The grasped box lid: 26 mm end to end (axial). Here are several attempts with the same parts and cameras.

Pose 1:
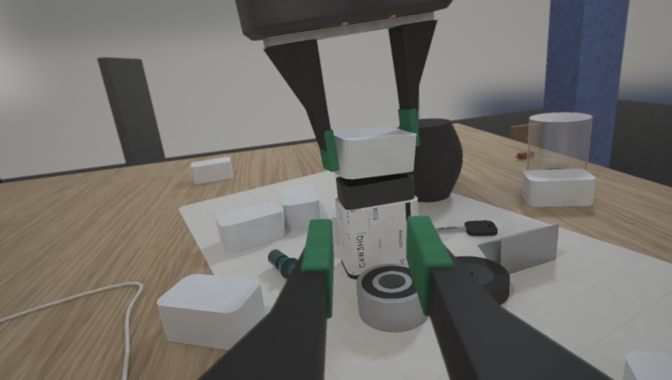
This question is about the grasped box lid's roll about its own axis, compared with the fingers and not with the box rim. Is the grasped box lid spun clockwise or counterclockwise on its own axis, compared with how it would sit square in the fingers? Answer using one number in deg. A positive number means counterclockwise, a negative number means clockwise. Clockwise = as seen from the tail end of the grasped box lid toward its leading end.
0
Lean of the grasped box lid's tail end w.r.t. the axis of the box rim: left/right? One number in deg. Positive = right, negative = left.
7
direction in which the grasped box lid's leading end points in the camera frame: [-0.02, 0.95, 0.32]

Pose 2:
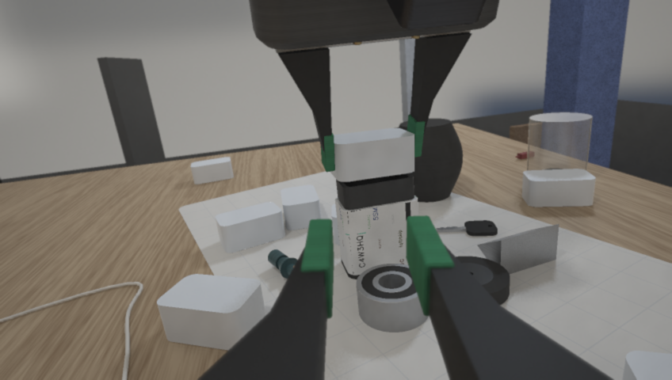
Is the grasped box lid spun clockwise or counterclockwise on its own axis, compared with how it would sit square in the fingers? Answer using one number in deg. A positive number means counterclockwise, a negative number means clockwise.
0
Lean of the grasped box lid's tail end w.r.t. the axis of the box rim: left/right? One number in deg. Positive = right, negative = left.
2
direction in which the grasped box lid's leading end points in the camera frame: [0.07, 0.94, 0.32]

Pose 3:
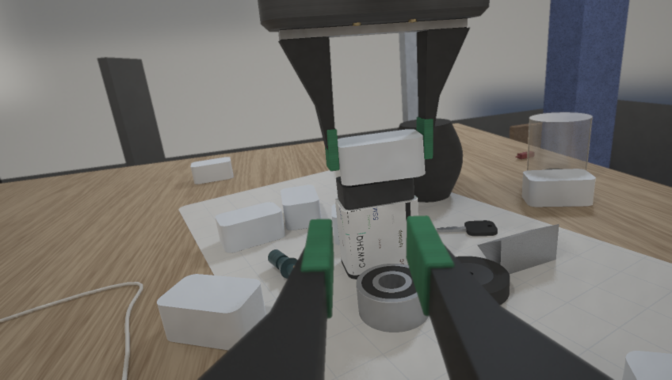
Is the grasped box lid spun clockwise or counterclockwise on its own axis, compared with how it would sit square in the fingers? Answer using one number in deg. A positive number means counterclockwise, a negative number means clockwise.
-11
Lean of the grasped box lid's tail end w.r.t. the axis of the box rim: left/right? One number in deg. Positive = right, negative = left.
-2
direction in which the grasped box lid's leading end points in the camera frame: [0.13, 0.95, 0.30]

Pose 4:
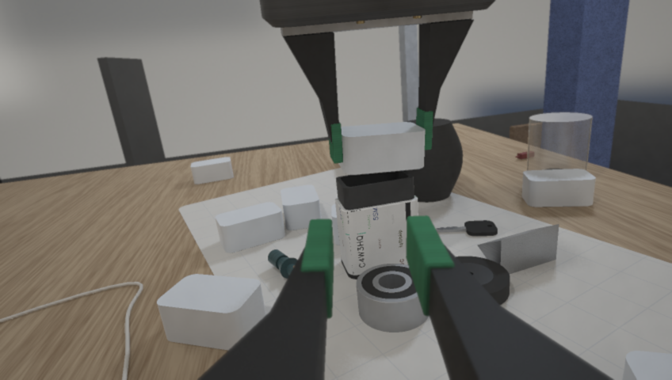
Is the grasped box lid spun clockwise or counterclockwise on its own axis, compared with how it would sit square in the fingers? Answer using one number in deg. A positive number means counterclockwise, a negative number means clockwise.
-3
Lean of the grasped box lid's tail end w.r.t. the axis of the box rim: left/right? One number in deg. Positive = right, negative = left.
3
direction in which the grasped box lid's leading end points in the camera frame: [0.04, 0.94, 0.35]
